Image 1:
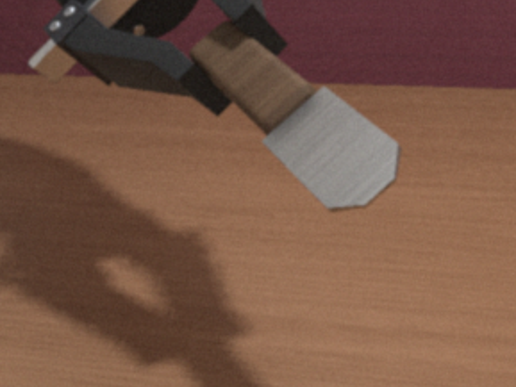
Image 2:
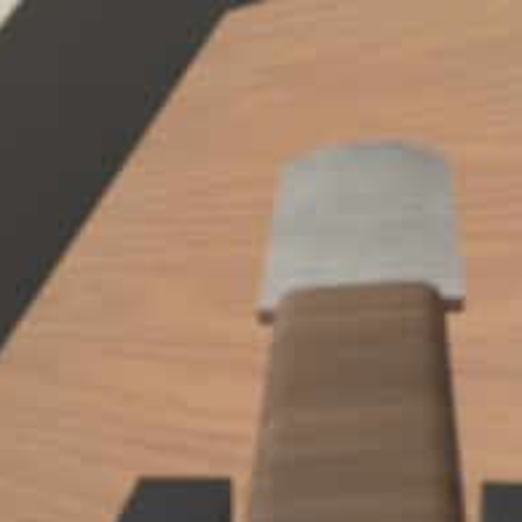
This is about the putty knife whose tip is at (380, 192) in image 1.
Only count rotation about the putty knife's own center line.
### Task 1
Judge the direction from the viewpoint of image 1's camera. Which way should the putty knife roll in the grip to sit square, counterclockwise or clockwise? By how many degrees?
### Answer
counterclockwise, 6 degrees
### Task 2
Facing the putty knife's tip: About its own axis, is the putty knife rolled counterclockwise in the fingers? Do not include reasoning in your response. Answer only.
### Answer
no
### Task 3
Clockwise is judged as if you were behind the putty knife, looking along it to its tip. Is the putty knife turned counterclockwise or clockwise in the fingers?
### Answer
counterclockwise
